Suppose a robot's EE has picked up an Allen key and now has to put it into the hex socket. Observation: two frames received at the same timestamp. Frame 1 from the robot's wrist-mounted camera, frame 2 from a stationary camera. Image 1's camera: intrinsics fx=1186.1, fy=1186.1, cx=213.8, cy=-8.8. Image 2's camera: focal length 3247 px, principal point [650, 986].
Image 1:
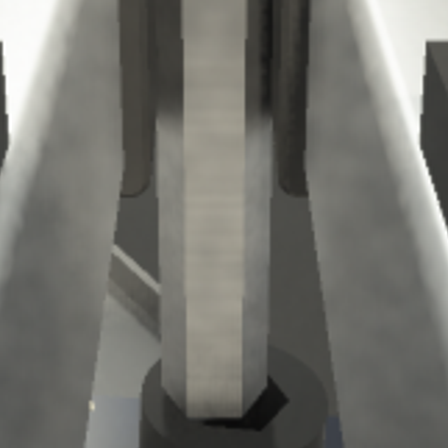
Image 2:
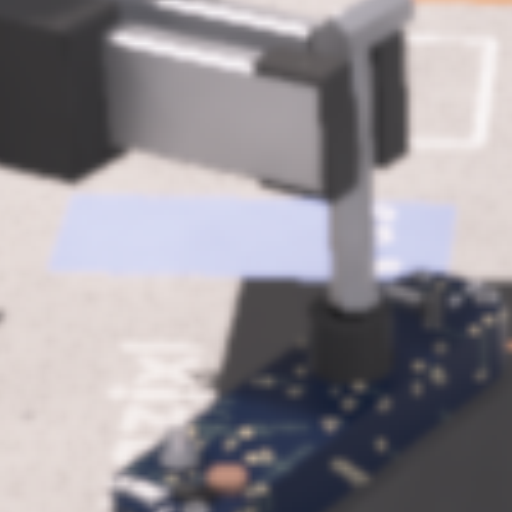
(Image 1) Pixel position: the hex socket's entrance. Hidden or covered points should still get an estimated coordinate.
[234, 395]

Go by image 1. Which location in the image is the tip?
[214, 390]

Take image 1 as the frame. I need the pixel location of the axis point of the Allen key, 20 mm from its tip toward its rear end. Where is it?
[214, 193]

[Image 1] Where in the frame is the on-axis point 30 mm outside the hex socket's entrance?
[260, 84]

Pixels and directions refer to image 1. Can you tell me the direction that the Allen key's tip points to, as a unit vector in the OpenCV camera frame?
[0.00, 0.93, 0.37]

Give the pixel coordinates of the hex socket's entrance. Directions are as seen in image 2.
[349, 309]

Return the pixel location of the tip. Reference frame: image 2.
[354, 304]

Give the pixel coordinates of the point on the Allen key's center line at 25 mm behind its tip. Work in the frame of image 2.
[350, 183]

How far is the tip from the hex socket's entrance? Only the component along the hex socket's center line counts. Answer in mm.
0 mm

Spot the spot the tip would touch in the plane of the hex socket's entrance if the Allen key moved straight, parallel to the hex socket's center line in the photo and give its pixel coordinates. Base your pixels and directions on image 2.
[354, 305]

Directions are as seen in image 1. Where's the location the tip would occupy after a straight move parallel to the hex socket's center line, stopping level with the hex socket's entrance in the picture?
[213, 394]

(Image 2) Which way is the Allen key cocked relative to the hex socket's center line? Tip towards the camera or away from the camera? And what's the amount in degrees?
4° towards

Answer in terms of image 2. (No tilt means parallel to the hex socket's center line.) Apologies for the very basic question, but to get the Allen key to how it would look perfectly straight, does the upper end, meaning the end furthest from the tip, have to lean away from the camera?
No

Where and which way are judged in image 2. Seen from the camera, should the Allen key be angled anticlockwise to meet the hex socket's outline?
No

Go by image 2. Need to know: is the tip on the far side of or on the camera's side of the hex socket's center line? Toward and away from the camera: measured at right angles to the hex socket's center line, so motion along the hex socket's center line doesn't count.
Far side

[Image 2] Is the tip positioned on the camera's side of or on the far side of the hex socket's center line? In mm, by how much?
2 mm to the far side
